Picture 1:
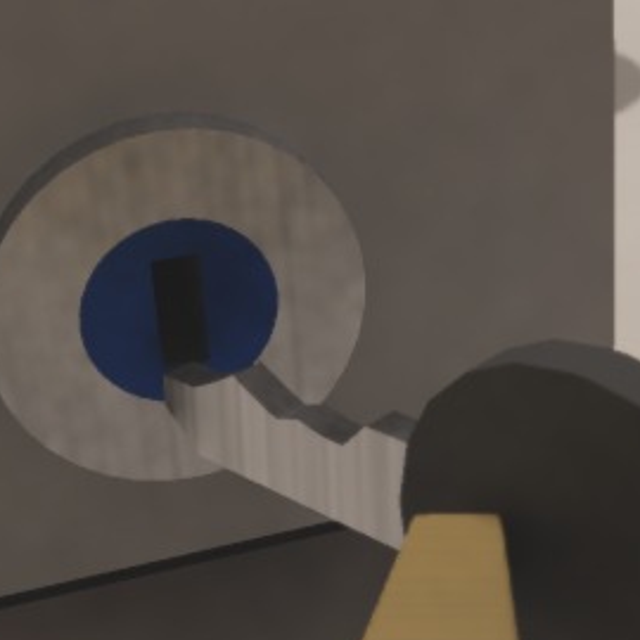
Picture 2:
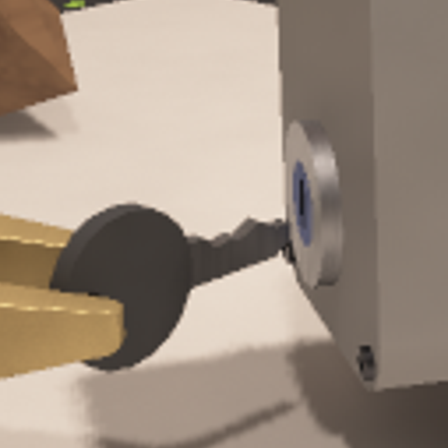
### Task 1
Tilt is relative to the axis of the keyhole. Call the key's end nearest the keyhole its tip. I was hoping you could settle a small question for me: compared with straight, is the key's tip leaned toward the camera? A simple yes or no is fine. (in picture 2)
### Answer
No
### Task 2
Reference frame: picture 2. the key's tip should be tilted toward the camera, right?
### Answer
yes
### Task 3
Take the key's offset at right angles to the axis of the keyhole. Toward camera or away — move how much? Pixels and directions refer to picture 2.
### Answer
2.2 mm toward the camera.
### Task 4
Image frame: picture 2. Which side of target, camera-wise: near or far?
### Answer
Far.
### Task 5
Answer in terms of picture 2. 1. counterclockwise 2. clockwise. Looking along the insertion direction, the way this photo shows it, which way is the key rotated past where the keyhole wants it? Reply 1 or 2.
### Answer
2
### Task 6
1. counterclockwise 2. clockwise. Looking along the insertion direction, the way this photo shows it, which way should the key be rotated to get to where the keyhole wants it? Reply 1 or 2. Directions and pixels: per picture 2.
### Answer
1
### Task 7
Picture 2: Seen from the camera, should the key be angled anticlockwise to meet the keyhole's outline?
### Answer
Yes
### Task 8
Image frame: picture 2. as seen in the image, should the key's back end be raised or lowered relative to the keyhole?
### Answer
it should be raised.
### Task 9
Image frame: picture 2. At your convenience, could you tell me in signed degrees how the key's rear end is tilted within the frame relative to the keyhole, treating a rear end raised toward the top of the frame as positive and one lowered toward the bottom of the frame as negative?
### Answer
-10.3°
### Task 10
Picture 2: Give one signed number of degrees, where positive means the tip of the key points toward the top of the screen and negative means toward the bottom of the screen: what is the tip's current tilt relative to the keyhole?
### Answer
10.3
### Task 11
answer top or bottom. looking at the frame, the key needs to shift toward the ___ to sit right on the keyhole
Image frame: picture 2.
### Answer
top
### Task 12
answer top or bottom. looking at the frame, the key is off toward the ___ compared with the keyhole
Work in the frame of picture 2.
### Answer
bottom
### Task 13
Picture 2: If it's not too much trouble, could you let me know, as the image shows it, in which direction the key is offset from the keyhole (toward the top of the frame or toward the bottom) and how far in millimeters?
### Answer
Toward the bottom of the frame, 3.2 mm
